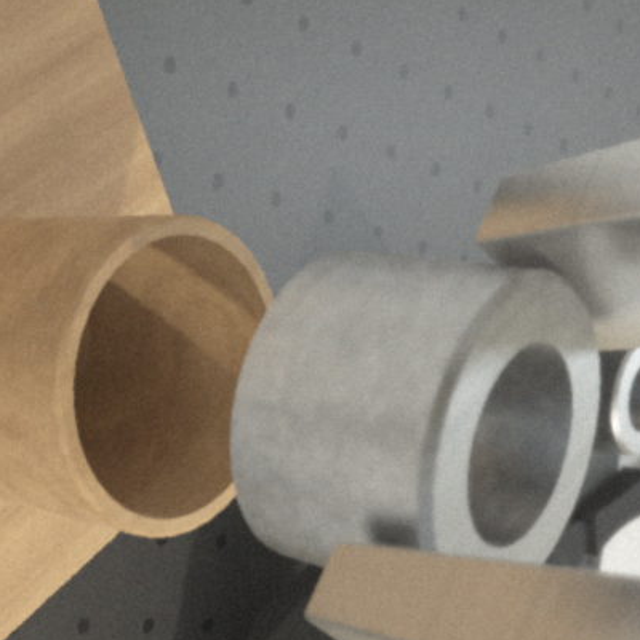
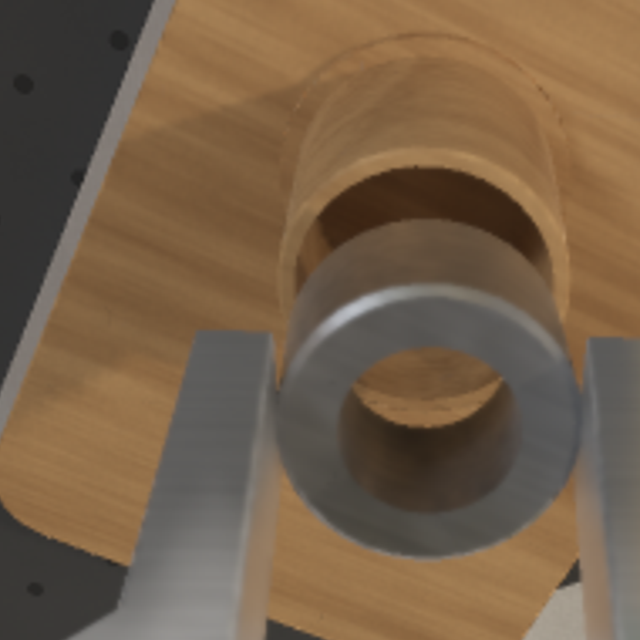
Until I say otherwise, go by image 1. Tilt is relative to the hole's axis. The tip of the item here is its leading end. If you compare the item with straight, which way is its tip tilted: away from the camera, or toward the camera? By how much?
Toward the camera, 4 degrees
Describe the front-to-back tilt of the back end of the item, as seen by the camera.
Leaning away from the camera
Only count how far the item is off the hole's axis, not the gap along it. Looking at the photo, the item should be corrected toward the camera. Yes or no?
Yes
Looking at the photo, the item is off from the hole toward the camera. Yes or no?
No
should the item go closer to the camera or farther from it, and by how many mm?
closer to the camera, 1.1 mm
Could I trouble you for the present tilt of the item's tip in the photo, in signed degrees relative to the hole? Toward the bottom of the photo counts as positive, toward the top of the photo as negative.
-4°
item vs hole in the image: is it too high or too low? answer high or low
low
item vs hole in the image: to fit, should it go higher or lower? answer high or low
high
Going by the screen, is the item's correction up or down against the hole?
The correction is up on the screen.
